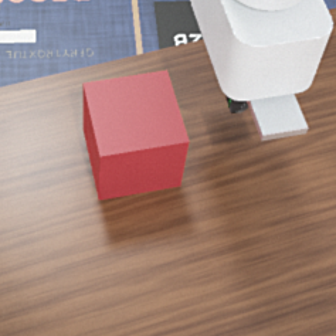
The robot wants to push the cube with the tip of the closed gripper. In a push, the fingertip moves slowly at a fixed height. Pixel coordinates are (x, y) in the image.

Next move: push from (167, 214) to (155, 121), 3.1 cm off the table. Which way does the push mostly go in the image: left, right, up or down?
up

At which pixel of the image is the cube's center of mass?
(132, 135)

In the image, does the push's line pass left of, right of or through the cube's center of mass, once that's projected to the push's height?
Right of it

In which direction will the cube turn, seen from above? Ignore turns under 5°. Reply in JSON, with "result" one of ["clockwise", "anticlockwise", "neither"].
{"result": "anticlockwise"}
